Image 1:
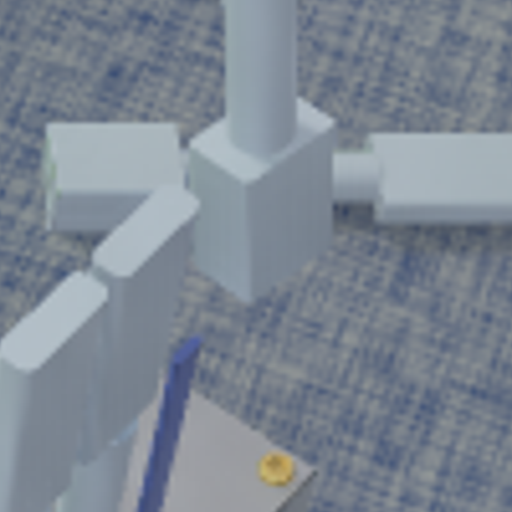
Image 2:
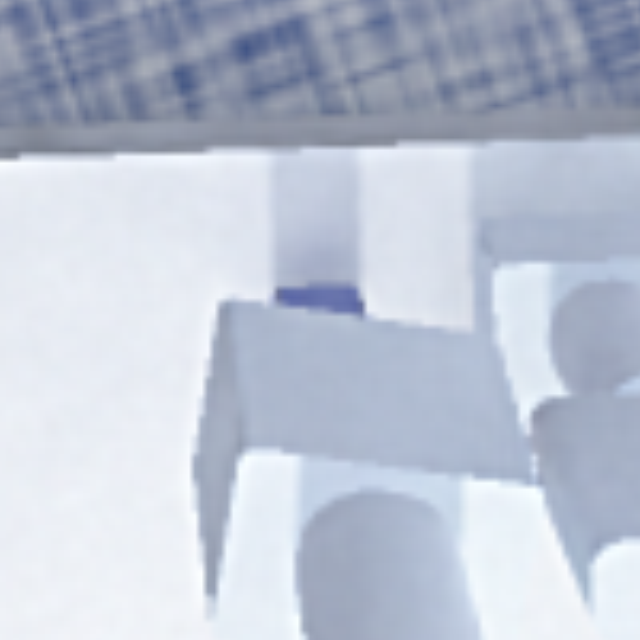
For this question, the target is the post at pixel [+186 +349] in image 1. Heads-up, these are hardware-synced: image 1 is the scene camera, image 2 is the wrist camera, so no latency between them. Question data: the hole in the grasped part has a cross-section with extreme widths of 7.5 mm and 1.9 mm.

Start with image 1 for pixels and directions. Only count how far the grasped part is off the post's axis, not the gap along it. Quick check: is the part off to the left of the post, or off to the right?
It's off to the right.

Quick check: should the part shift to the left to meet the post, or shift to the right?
It should shift to the left.

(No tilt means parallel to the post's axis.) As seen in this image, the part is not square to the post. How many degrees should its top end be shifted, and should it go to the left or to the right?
10.5 degrees, to the right

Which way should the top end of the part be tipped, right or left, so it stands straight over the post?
It should be tipped right.

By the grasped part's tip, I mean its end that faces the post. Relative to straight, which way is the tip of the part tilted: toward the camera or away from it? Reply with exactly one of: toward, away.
toward

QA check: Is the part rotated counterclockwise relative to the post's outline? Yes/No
No

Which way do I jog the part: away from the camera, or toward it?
away
